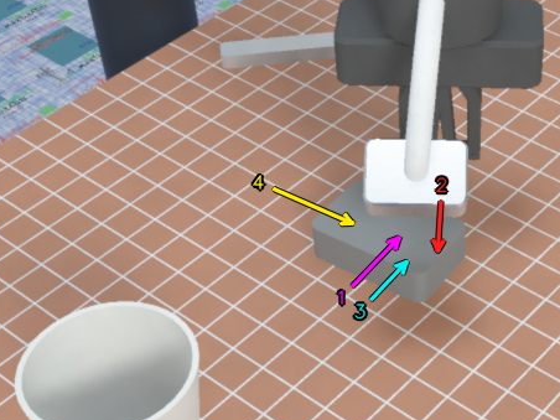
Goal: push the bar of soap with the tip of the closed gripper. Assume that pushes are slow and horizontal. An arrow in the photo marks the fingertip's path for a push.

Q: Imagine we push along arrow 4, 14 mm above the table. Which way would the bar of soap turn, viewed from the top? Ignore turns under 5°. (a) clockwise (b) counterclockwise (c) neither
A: c
